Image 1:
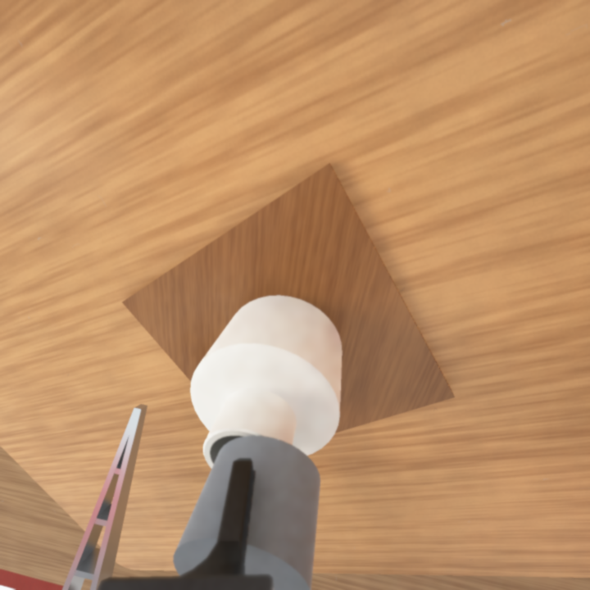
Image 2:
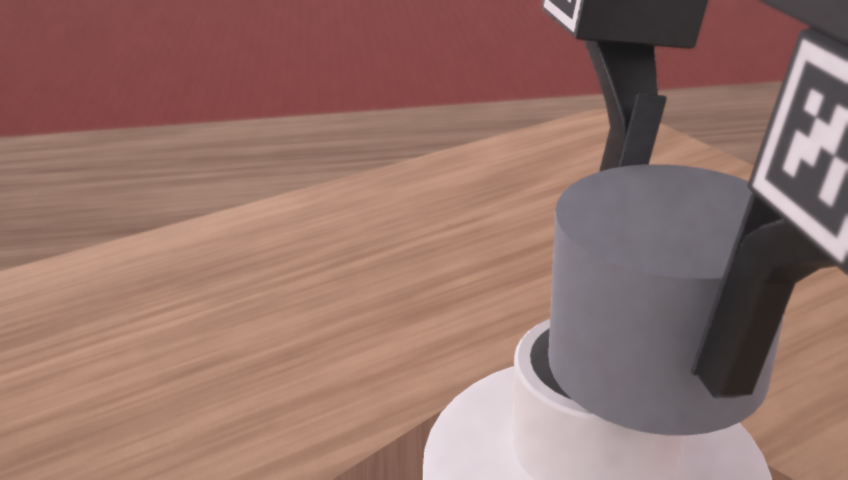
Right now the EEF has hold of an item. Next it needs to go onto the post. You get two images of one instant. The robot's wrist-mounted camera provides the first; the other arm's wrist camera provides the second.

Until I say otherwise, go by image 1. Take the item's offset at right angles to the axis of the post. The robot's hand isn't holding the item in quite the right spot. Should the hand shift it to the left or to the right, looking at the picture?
It should shift it to the left.
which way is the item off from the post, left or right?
right
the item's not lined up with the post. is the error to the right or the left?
to the right
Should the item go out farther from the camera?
No
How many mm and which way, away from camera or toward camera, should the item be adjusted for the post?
1 mm toward the camera.
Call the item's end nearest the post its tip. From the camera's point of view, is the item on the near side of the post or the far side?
The far side.
